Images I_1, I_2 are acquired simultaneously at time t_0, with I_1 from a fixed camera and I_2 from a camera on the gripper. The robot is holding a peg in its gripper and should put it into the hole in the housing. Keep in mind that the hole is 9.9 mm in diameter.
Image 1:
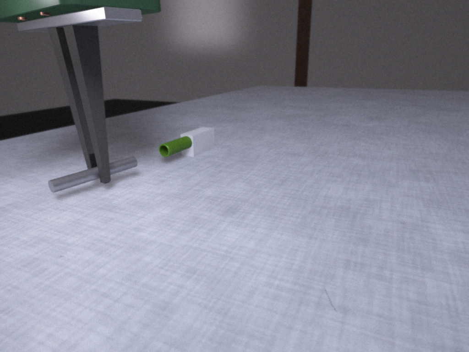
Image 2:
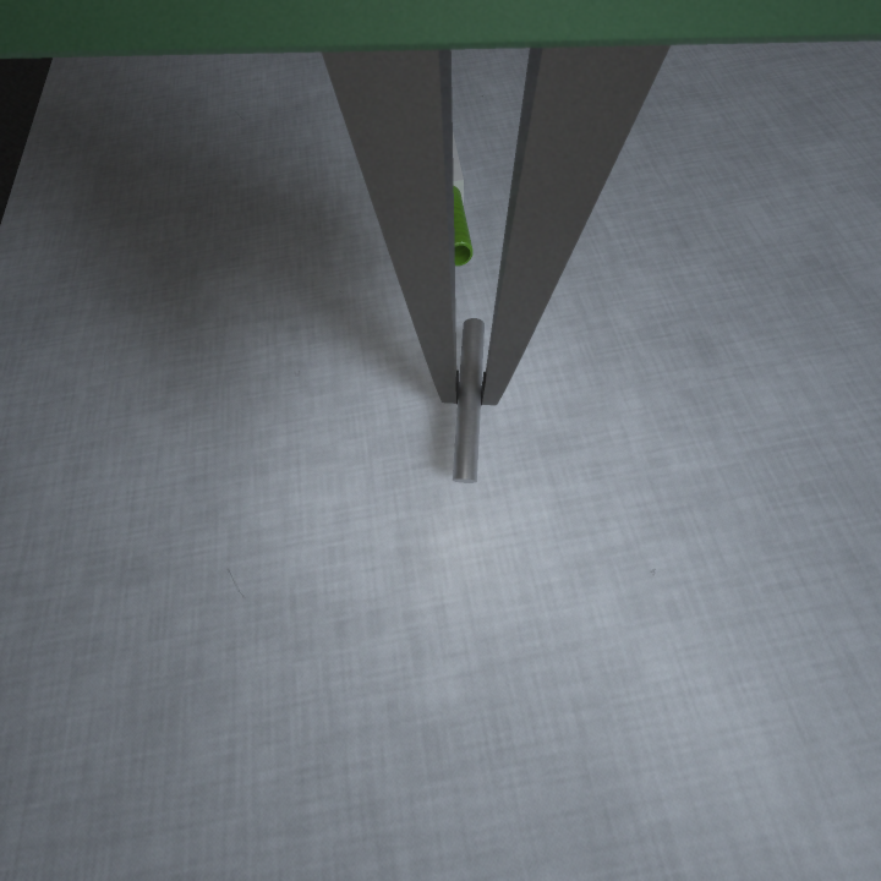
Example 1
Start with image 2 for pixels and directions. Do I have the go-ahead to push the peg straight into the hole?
No. Tilt the peg's back end 12° to the right, pivoting on its tip. Then guide it straight in.
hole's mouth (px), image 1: (163, 150)
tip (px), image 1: (134, 161)
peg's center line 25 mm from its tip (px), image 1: (106, 170)
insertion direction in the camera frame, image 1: [0.47, -0.30, 0.83]
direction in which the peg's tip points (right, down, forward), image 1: [0.64, -0.29, 0.71]
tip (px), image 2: (473, 325)
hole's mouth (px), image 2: (459, 255)
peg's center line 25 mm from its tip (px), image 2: (470, 379)
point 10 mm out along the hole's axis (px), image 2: (462, 272)
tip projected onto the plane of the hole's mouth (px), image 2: (459, 254)
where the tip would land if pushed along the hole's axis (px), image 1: (164, 150)
